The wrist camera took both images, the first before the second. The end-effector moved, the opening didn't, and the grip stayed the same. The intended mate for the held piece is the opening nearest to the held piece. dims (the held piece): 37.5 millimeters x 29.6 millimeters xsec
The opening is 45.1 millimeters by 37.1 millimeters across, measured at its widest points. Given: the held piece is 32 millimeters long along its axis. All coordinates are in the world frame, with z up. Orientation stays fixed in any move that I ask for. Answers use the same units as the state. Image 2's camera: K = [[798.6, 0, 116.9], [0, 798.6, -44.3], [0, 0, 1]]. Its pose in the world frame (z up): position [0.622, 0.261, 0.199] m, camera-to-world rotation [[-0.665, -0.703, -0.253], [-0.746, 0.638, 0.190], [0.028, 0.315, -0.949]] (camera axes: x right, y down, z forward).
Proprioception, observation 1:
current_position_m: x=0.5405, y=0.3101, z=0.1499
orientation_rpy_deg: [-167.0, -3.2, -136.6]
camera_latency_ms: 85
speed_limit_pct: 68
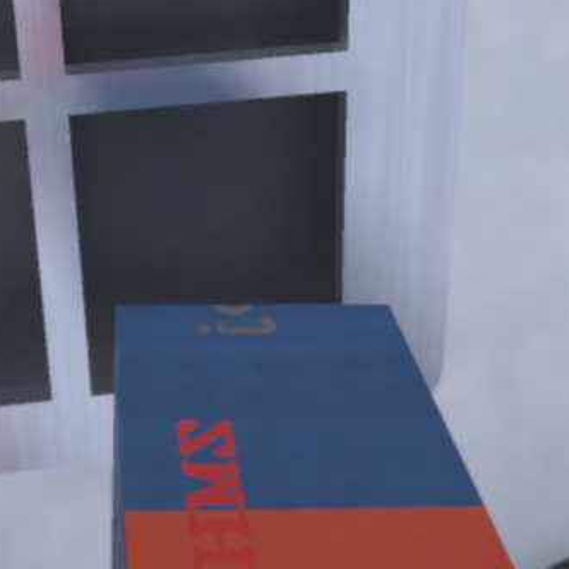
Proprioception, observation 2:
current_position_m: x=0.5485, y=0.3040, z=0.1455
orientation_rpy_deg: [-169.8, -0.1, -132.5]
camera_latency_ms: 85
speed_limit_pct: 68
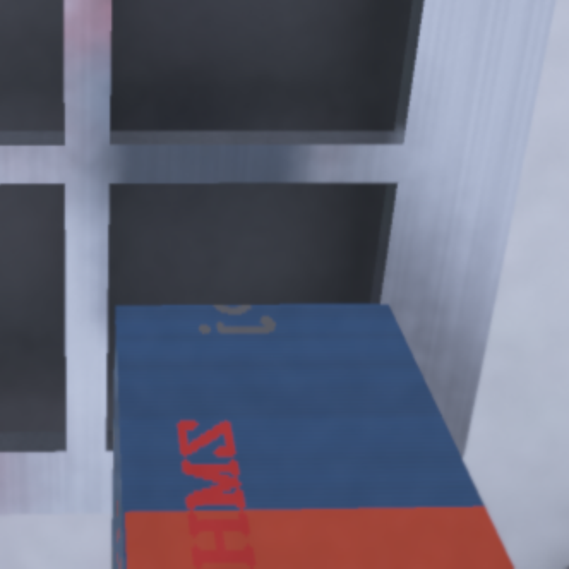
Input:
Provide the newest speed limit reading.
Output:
68%

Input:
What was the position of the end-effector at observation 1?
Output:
x=0.5405, y=0.3101, z=0.1499
